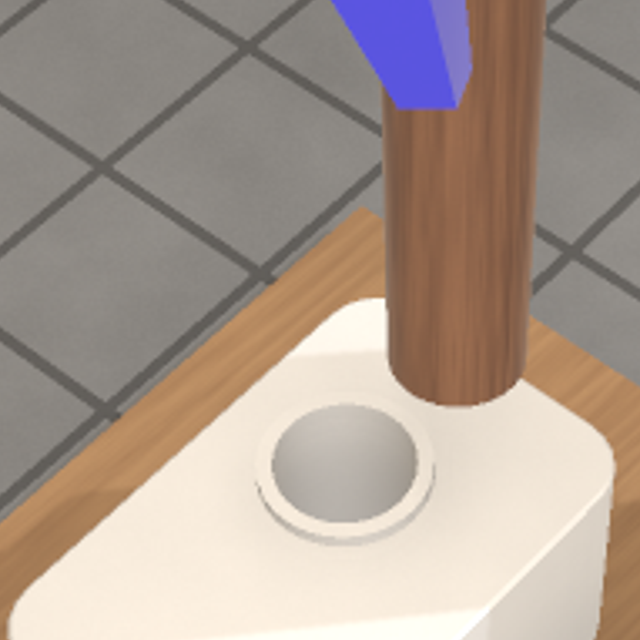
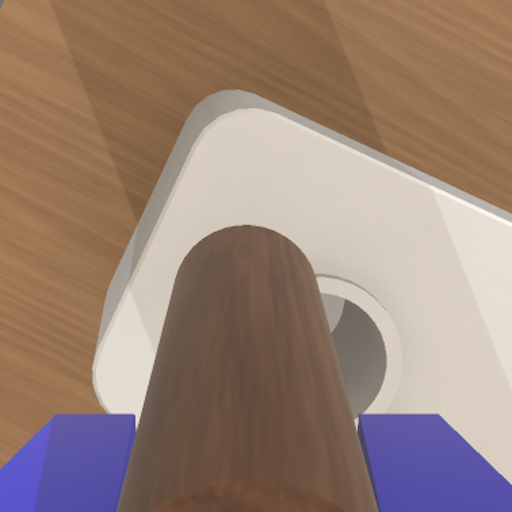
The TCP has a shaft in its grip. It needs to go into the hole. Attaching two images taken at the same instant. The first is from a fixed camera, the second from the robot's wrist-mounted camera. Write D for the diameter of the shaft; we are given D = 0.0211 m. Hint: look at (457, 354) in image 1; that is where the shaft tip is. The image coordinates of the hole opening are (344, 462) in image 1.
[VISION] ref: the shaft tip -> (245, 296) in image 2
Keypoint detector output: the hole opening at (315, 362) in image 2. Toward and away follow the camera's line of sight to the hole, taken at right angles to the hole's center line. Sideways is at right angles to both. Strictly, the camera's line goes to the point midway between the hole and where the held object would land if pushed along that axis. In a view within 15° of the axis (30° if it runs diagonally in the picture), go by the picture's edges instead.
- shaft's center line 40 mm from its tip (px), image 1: (460, 145)
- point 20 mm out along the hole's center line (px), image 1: (337, 380)
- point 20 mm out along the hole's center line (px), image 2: (333, 403)
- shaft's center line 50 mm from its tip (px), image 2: (246, 412)
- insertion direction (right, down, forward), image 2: [-0.04, -0.11, 0.99]
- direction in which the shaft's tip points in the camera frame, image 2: [0.03, -0.12, 0.99]
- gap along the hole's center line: 16 mm
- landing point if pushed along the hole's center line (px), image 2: (238, 272)
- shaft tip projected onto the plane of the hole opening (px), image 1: (457, 420)
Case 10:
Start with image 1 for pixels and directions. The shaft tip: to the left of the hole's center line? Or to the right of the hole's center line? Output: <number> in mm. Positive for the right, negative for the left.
18
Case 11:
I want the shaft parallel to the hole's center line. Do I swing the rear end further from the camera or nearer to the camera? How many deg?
nearer, 3.9°
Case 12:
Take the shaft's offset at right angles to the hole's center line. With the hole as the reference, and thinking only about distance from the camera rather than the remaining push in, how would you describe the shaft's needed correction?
Closer to the camera
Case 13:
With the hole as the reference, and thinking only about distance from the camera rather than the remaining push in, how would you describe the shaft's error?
Further from the camera than the target
